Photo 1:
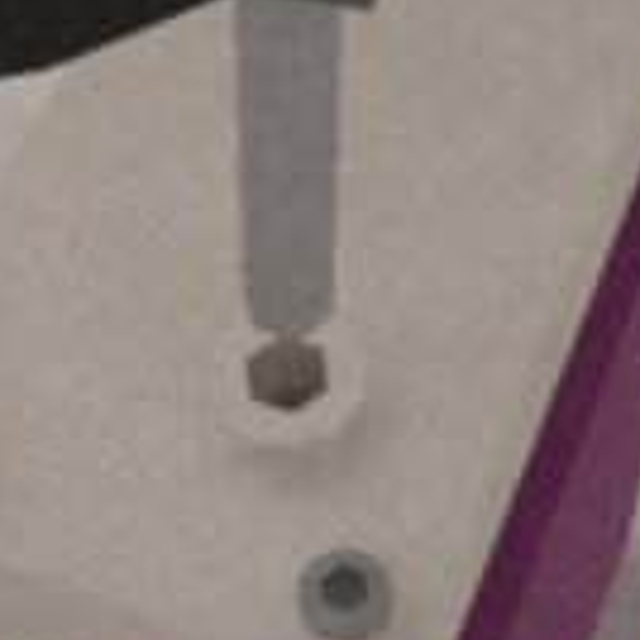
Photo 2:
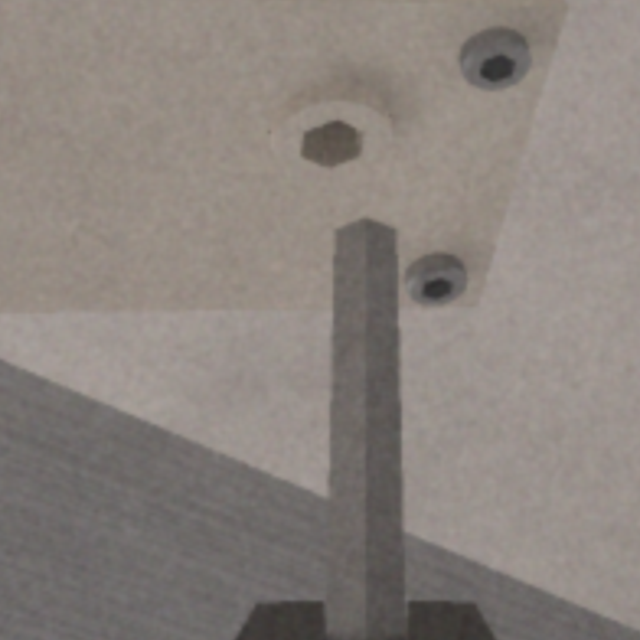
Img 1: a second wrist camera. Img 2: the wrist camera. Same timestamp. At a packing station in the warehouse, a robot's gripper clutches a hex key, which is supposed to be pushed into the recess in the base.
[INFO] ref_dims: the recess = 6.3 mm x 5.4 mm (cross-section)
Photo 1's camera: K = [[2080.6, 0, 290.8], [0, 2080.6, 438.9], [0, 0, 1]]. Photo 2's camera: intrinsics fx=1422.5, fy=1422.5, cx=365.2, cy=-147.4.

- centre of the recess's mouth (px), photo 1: (287, 373)
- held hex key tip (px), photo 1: (288, 308)
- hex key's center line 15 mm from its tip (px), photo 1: (287, 142)
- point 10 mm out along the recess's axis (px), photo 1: (279, 294)
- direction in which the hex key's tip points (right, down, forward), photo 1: [0.00, 0.57, 0.82]
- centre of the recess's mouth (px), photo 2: (332, 144)
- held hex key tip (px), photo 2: (365, 237)
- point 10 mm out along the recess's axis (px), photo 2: (345, 236)
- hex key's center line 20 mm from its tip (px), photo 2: (365, 467)
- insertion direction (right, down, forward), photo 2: [-0.12, -0.59, 0.80]
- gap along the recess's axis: 11.1 mm
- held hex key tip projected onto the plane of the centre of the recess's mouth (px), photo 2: (350, 135)
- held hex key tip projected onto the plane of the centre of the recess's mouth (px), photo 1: (295, 396)
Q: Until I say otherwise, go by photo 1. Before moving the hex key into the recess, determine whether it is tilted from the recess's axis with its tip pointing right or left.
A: left
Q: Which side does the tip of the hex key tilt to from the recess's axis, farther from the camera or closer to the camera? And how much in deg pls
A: 6 degrees closer
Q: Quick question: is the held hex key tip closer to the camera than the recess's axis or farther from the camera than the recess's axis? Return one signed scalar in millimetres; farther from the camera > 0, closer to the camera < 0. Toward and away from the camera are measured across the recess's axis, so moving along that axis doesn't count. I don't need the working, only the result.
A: -1.8
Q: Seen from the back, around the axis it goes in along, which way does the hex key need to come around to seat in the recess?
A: Clockwise
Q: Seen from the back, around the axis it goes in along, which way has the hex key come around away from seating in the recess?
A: Counterclockwise
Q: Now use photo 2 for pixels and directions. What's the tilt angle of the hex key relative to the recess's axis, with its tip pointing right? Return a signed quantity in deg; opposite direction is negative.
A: +7
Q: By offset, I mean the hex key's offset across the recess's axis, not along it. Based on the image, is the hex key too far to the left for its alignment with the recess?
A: No
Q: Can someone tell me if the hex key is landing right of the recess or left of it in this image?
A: It's landing right of it.
